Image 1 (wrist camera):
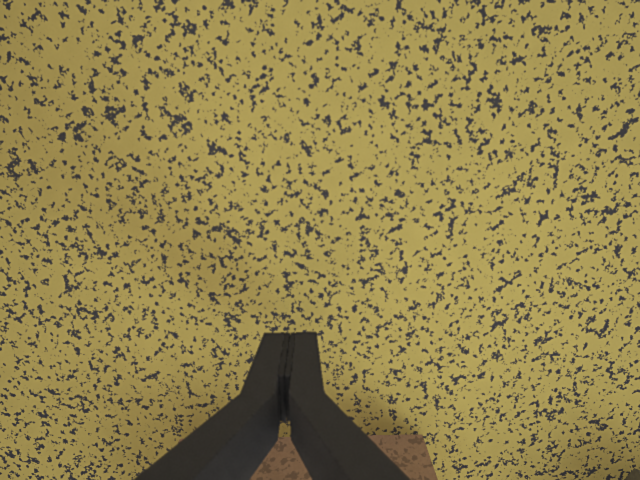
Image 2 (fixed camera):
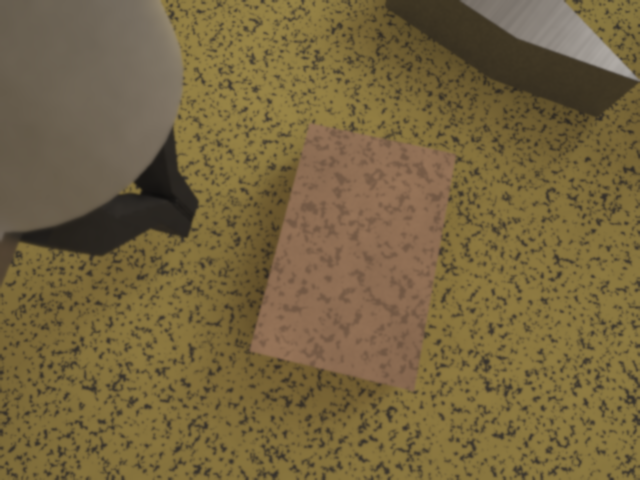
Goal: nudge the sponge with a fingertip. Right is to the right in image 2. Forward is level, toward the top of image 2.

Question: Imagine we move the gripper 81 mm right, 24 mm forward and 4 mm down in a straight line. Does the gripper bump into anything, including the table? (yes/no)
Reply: yes
